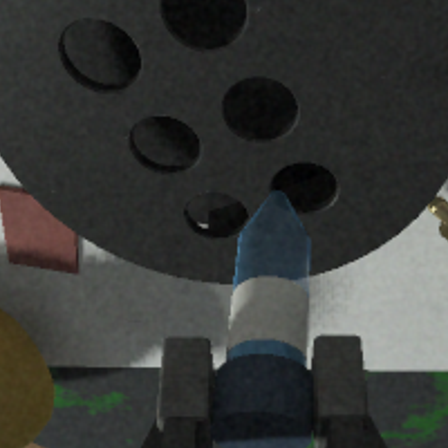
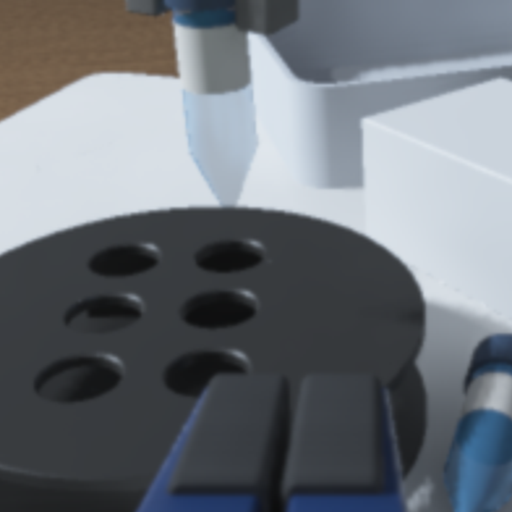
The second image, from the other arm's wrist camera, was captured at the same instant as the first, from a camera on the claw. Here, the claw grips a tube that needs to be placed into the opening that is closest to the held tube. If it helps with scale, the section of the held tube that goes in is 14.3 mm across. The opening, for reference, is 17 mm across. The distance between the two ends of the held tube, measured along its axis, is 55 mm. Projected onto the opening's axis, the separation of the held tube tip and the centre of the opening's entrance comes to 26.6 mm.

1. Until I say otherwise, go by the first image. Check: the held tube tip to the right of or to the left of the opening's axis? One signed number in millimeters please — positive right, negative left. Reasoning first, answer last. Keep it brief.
Tip at (277, 197), opening at (260, 111)
Gap along the axis ≈ 26.6 mm
Pushed straight in, it lands at (283, 115)
Its miss has a component of 22.7 px right
Scale that way ≈ 4.37 px/mm
Offset = 22.7 / 4.37 = 5.2 mm
=> +5.2
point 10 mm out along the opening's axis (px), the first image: (258, 140)
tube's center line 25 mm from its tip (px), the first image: (271, 292)
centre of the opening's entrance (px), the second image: (219, 308)
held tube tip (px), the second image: (228, 203)
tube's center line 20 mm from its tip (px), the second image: (220, 115)
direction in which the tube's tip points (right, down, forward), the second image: [0.04, 0.92, 0.39]
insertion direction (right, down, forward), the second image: [0.03, 0.93, 0.38]
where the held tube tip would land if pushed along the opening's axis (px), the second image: (238, 313)
